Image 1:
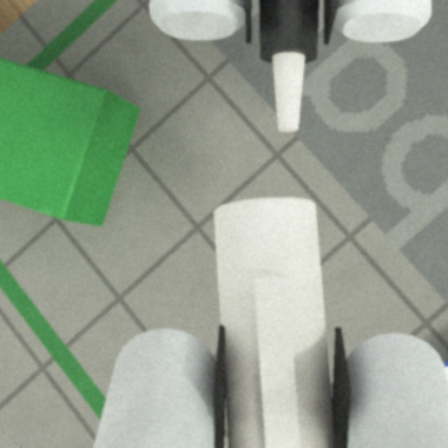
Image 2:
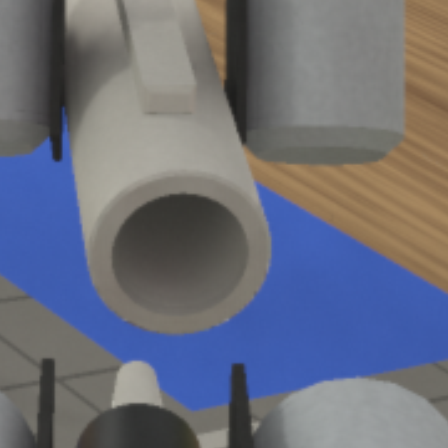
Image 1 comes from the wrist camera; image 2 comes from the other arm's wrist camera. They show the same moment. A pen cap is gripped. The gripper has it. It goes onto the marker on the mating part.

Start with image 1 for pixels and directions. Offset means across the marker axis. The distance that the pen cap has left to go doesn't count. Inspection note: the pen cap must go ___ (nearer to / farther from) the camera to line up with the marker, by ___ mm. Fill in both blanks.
Farther from, 3.9 mm

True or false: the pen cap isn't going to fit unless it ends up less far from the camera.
False

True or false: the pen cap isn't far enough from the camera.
True

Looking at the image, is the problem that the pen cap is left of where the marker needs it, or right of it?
It's left of it.

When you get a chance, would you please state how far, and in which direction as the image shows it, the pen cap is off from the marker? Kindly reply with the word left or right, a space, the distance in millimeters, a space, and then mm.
left 3.1 mm

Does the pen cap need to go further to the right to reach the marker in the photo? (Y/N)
Y

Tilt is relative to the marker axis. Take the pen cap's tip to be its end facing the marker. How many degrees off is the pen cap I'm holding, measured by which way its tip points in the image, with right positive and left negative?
-4.8°

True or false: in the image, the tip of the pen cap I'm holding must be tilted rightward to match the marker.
True

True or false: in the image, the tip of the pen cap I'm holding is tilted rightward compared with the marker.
False

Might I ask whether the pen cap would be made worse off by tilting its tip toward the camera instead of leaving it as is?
No
